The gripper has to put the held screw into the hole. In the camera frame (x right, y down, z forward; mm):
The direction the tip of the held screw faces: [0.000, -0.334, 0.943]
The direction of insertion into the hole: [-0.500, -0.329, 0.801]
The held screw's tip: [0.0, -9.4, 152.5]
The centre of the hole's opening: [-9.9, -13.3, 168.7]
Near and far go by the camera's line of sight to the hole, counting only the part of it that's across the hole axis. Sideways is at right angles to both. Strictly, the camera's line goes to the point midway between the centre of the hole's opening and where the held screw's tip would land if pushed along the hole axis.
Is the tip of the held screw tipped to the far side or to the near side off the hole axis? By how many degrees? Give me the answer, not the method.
27° to the far side

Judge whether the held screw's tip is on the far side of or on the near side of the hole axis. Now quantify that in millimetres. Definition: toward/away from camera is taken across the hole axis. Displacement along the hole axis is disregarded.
1.2 mm to the near side

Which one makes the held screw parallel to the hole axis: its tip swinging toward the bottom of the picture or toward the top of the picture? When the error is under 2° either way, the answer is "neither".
Down

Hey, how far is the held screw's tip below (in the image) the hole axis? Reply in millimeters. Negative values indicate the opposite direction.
-2.3
